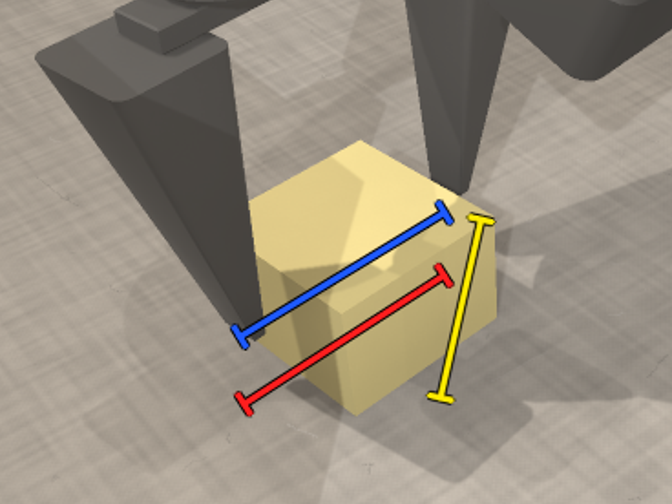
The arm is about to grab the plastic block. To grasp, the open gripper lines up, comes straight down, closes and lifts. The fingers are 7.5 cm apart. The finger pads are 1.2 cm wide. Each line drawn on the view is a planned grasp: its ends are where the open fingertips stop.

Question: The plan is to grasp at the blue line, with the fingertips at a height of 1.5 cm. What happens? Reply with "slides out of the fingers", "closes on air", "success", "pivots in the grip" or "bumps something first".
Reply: success
